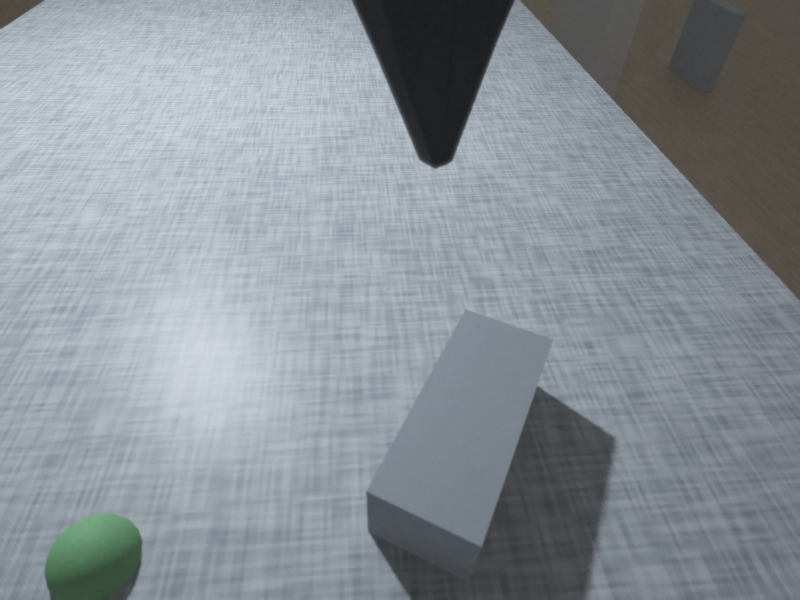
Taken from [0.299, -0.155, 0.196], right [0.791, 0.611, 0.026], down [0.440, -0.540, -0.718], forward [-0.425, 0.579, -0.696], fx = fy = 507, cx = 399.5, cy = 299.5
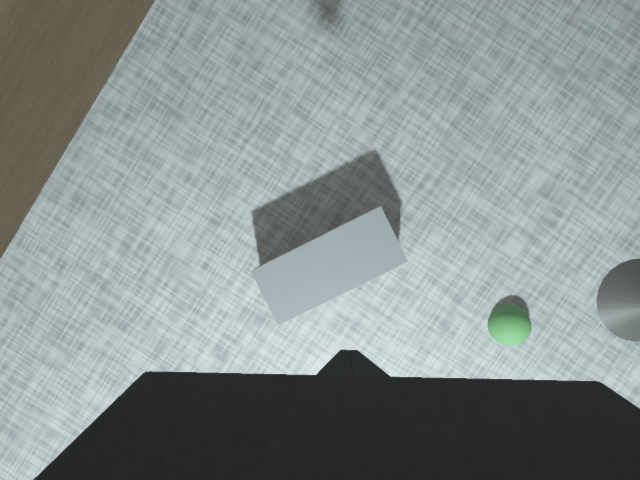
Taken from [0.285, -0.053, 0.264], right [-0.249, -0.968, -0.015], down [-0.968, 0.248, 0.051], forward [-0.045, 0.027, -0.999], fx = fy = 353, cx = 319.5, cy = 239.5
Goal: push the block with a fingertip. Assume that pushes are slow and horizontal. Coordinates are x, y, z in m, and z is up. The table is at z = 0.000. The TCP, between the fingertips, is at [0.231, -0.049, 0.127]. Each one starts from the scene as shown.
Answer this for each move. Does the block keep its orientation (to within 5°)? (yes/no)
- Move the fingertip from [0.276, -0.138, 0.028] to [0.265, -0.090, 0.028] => yes
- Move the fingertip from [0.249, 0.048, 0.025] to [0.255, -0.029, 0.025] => yes
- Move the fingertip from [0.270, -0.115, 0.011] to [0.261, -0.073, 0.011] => yes
